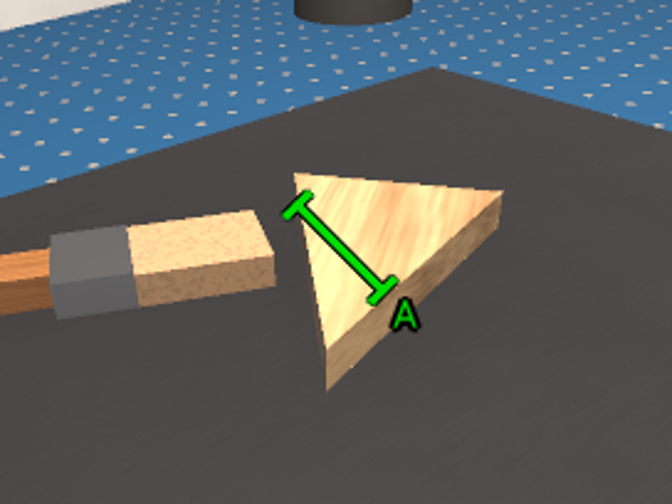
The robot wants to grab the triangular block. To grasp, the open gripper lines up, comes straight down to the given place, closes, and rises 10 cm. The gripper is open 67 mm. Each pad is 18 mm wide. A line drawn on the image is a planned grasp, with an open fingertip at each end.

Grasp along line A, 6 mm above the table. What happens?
A finger hits the triangular block on the way in.
